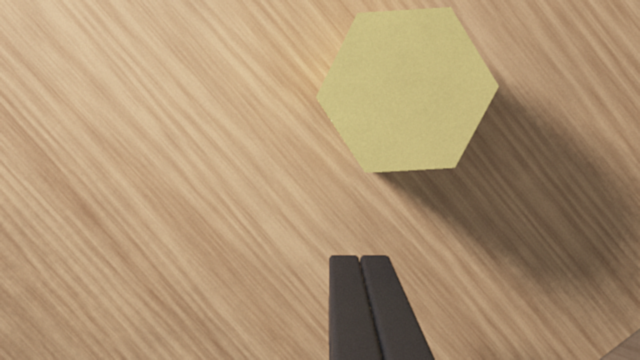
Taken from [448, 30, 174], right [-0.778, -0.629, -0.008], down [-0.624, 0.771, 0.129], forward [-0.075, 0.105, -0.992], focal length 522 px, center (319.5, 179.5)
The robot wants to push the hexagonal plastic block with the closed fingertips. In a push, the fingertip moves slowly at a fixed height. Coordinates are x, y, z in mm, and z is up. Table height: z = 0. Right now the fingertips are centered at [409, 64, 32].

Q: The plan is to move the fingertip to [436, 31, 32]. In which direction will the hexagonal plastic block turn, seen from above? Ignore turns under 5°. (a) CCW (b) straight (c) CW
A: c
